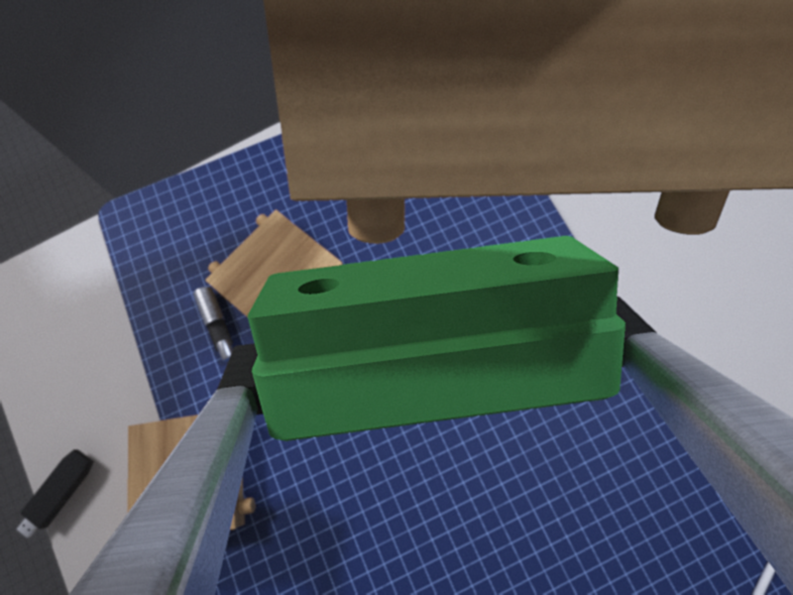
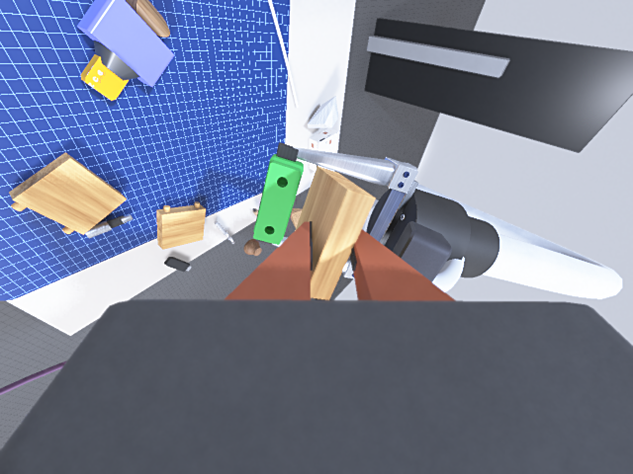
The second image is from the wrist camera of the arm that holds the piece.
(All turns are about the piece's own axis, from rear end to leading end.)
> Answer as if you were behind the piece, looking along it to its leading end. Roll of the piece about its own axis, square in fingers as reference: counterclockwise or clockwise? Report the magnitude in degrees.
18° clockwise
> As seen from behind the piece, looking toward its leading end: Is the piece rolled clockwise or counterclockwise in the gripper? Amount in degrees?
18° clockwise
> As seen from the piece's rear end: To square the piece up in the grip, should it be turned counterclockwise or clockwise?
counterclockwise
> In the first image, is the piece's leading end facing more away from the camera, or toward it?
away
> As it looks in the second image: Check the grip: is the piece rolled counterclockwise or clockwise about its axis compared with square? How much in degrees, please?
18° clockwise
